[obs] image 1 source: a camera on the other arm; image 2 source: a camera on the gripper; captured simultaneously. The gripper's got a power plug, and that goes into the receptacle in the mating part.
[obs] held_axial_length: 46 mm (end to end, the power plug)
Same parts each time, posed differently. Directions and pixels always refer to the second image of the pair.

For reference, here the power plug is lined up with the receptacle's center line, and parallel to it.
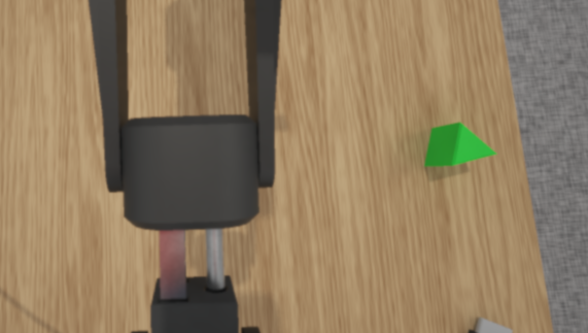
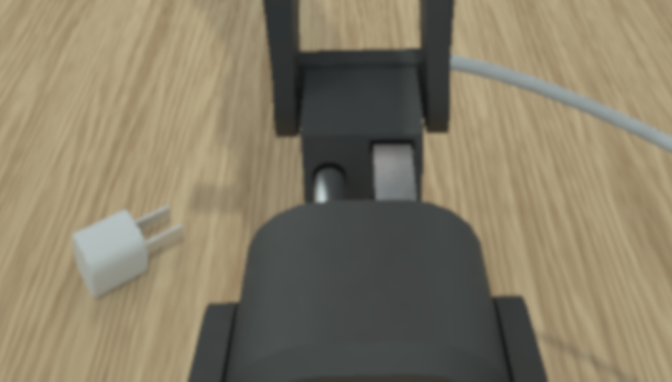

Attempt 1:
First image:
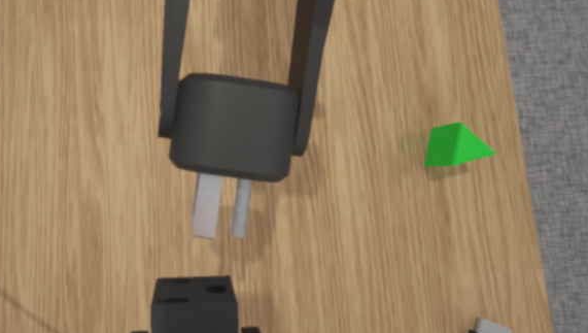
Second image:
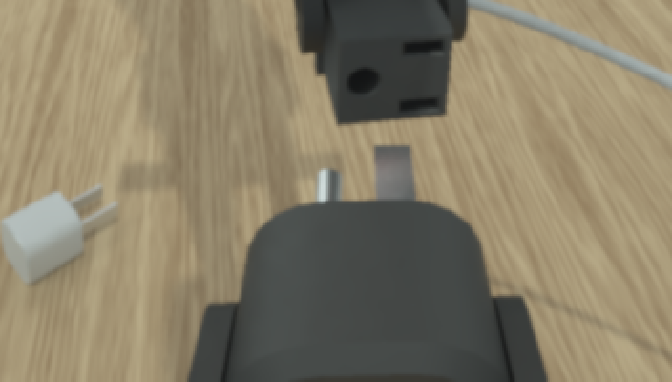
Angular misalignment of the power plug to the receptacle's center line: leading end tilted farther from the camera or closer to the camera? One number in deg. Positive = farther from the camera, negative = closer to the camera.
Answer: 3
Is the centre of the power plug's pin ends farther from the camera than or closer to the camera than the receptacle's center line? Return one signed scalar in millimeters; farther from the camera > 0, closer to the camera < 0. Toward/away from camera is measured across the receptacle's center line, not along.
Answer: 9.3
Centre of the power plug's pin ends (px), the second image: (363, 176)
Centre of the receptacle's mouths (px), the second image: (394, 80)

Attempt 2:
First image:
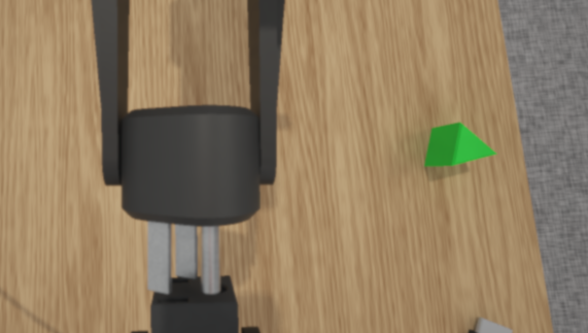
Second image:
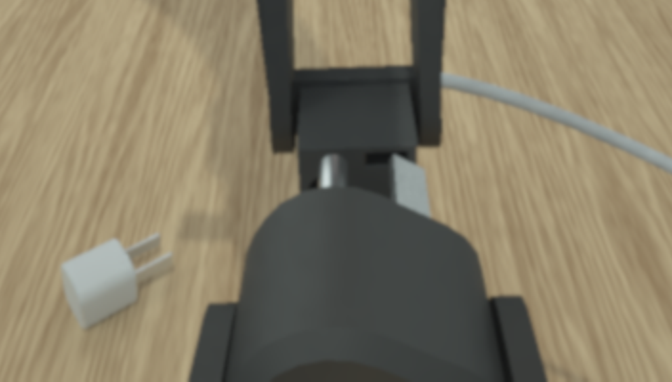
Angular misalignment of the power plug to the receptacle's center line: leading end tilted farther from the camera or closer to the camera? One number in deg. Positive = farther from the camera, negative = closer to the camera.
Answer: -2
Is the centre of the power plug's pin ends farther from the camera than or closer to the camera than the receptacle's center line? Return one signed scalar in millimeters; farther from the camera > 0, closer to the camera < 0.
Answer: -4.4
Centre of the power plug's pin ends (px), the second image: (362, 176)
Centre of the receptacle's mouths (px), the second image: (358, 189)

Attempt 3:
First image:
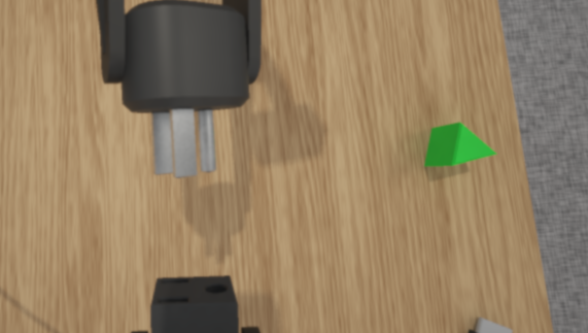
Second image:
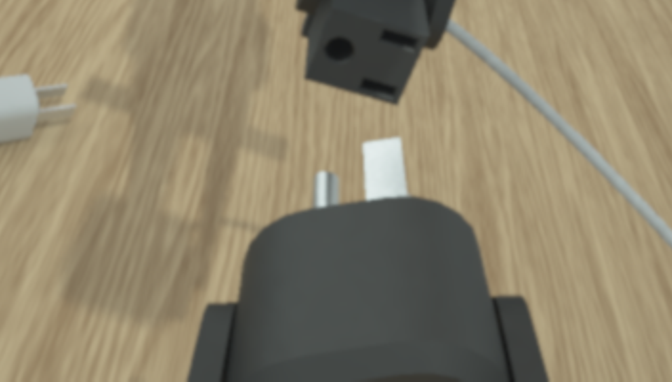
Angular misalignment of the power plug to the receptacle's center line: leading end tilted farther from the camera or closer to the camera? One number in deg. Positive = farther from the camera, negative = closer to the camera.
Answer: -1
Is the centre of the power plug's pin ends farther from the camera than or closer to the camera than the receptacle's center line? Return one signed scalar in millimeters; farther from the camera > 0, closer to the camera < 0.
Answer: 4.7
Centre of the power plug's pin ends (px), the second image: (358, 175)
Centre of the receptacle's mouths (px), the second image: (365, 58)
